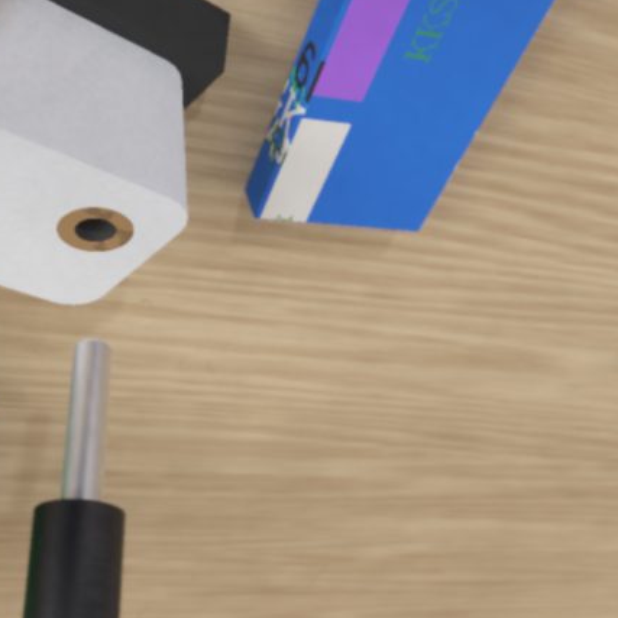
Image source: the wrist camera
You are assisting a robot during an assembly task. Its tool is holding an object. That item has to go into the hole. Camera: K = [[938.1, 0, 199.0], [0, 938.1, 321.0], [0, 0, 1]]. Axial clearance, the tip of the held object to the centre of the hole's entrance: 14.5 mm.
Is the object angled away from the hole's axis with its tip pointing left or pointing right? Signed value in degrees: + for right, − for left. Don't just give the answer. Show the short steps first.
Tip at (93, 344)
20 mm back along its center line: (78, 534)
If it were straight, that would be at (90, 533)
The difference has a component of 12.5 px left
At about 10.78 px/mm, that's 12.5 / 10.78 = 1.2 mm
Its rear end leans asin(1.2 / 20) = 3° that way, so its tip points right
Answer: 3

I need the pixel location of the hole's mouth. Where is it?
(95, 230)

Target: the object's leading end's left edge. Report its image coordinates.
(80, 343)

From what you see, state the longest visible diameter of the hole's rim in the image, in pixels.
42 px

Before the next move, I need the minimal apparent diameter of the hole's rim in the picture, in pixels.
24 px

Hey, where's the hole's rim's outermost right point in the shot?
(116, 230)

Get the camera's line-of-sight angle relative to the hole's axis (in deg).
55 degrees

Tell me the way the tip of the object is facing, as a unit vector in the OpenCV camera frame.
[0.02, -0.87, 0.49]

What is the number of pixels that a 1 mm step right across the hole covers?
9.0

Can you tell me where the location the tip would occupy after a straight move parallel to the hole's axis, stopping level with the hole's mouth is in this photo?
(95, 230)

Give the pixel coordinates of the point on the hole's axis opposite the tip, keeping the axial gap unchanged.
(93, 344)

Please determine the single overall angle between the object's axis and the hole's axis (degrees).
3 degrees
